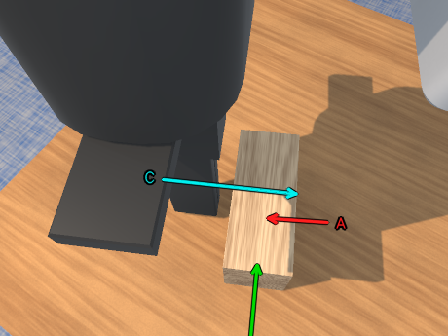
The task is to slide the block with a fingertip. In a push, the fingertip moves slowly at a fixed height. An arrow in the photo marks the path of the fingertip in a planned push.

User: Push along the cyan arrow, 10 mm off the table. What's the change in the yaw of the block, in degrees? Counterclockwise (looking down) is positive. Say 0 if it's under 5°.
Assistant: -56

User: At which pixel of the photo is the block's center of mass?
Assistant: (261, 209)

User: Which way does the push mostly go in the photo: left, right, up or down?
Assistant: right

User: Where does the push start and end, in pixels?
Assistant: From (163, 179) to (295, 193)
